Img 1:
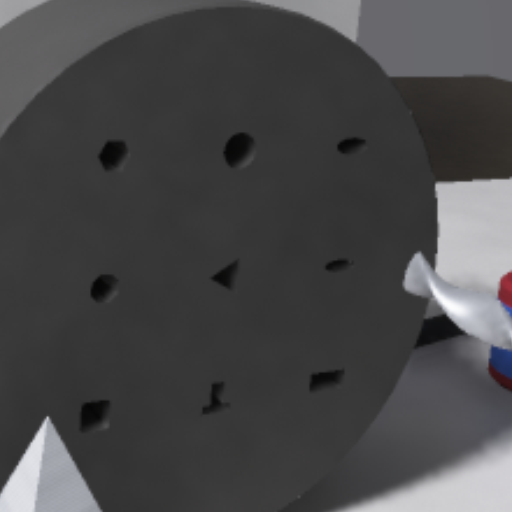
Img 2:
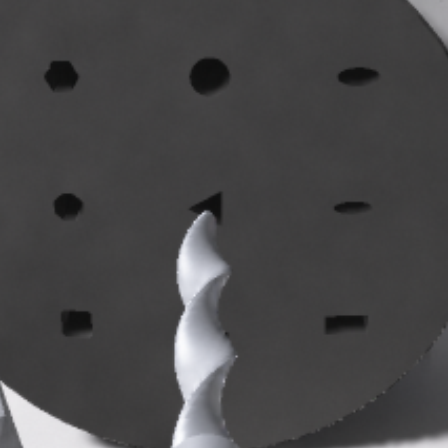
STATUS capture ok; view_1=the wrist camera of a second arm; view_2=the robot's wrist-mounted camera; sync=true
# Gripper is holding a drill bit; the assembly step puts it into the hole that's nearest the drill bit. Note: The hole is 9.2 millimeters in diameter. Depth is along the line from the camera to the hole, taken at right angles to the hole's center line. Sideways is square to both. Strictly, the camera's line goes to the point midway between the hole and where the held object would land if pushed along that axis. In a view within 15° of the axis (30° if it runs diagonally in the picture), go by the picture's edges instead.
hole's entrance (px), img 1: (240, 150)
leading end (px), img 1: (413, 271)
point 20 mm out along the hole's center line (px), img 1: (284, 171)
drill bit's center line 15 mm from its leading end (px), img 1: (467, 306)
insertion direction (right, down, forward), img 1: [-0.43, -0.18, 0.88]
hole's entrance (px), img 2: (209, 77)
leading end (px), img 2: (204, 233)
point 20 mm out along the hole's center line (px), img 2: (208, 103)
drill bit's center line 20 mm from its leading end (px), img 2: (204, 302)
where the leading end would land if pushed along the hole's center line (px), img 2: (210, 108)
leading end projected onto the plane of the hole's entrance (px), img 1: (237, 179)
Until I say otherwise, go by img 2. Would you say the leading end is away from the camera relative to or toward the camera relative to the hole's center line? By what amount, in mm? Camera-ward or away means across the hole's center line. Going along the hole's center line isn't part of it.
away, 7.4 mm
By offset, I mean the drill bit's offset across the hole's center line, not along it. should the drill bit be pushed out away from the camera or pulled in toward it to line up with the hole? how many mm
pulled in toward the camera, 7.4 mm
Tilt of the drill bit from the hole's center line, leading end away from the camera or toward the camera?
toward
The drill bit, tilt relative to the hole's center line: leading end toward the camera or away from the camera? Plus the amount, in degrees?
toward, 5°
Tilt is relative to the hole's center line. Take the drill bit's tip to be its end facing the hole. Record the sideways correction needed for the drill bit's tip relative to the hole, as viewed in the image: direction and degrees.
Right, 2°
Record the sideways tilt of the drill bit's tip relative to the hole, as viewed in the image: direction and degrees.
Left, 2°
